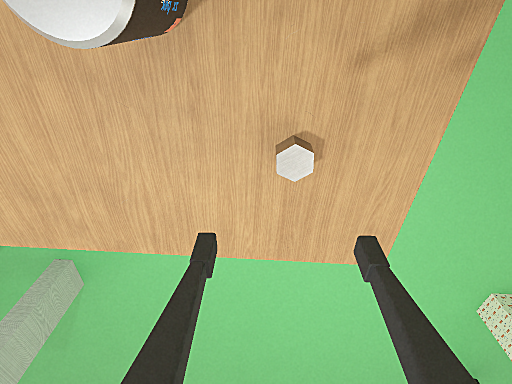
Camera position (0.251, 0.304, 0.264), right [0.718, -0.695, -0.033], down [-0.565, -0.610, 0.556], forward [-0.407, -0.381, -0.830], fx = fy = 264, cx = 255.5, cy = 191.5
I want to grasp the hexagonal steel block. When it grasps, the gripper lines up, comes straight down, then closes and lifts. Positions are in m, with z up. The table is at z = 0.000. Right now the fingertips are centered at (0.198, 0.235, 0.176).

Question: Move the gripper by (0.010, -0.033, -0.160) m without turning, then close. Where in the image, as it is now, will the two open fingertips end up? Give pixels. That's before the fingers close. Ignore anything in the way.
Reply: (273, 140) and (337, 140)

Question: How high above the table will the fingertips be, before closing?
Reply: 0.016 m

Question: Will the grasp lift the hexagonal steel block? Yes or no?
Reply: No
